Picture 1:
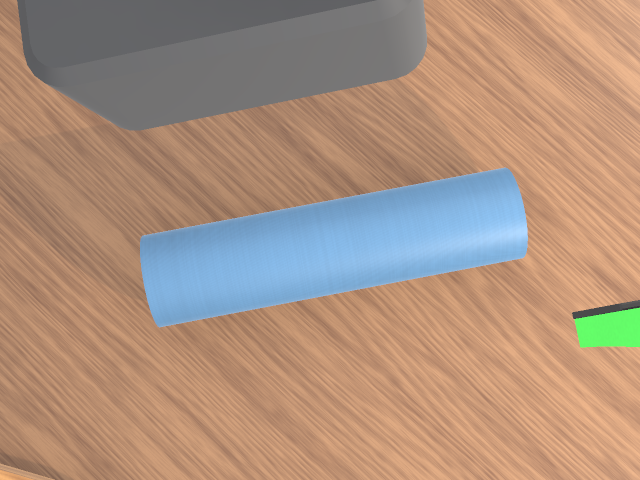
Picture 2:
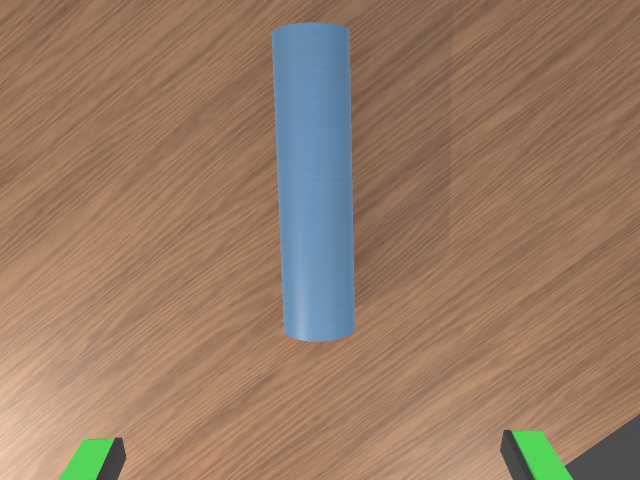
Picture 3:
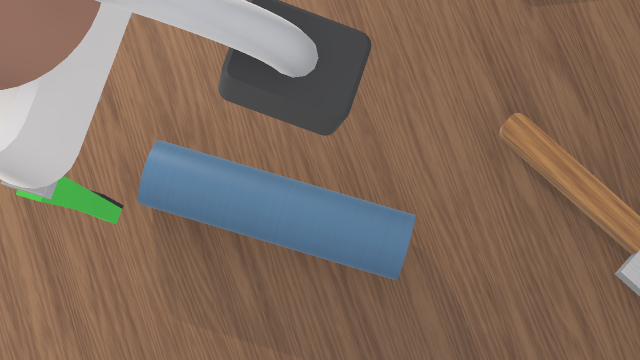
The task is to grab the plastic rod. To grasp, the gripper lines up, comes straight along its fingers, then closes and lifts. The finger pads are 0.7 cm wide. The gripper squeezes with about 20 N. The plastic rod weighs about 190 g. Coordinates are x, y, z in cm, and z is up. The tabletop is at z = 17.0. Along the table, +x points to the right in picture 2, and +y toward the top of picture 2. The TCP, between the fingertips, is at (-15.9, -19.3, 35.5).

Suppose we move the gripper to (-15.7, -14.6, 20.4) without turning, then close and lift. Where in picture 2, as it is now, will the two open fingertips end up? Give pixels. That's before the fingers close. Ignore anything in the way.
(229, 196) and (401, 195)

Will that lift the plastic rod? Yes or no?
No
